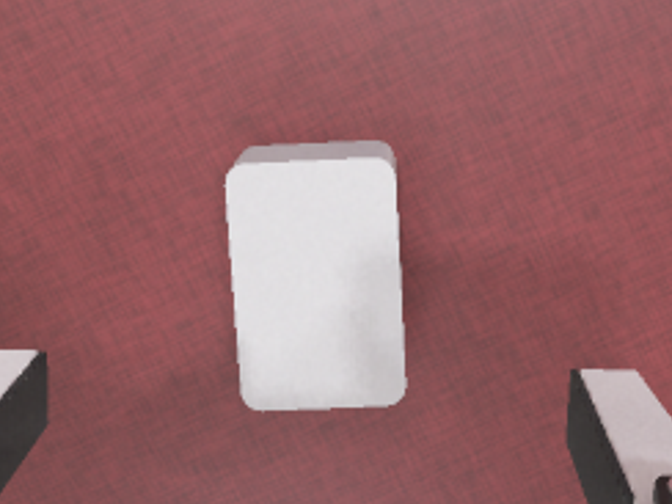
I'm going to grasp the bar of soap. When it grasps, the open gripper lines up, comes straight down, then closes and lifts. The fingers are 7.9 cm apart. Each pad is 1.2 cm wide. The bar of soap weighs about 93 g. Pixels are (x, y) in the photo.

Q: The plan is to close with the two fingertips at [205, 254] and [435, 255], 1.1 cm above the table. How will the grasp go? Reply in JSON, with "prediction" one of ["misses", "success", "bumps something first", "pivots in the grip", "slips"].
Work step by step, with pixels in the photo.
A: Way in: clear.
The fingers overlap it by 1.4 cm from their tips.
Width at the pads: 5.5 cm
Once gripped, the pads press on it head-on.
Weight: about 93 g
Center of mass: [319, 273], 0.6 cm horizontally from the middle of where it's gripped
The pads can hold that.
Answer: {"prediction": "success"}
